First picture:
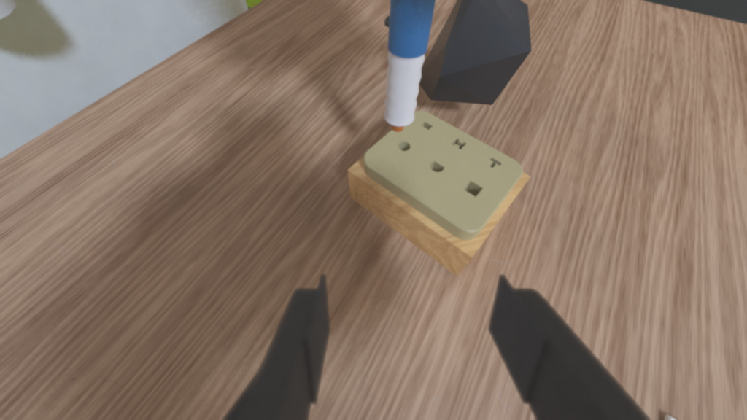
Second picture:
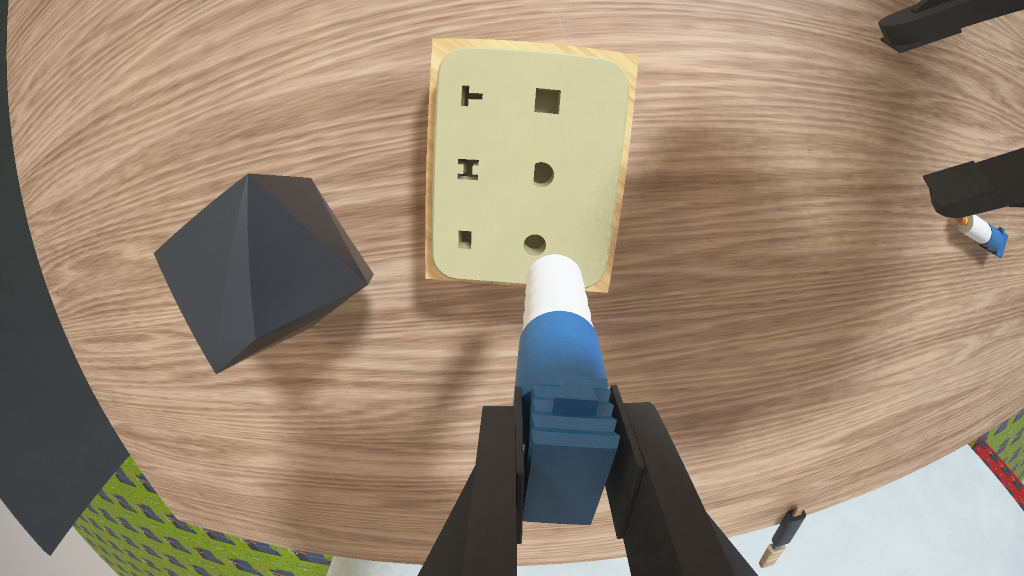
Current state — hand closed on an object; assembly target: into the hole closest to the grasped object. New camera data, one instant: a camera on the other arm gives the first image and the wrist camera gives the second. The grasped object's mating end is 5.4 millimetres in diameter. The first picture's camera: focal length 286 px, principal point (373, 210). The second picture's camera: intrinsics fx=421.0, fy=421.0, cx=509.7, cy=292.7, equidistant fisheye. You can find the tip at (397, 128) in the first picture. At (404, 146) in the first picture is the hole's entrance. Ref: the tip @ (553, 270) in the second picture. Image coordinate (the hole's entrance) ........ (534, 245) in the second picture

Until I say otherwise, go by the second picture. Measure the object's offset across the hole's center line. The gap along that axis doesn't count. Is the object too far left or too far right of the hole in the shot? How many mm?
Right, 4.0 mm

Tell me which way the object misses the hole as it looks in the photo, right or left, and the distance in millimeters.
Right, 4.0 millimeters

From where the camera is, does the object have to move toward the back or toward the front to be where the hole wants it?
front

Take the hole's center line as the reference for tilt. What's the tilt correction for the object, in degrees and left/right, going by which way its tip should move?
2° left

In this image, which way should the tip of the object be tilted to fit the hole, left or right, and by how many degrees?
Left, 2 degrees

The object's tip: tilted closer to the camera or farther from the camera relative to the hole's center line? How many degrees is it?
0°
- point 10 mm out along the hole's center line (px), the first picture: (406, 130)
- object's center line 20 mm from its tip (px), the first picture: (402, 87)
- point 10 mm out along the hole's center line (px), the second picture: (535, 257)
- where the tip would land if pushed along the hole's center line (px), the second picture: (550, 253)
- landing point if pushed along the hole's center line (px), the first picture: (395, 149)

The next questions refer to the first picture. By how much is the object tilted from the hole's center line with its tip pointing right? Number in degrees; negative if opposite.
0
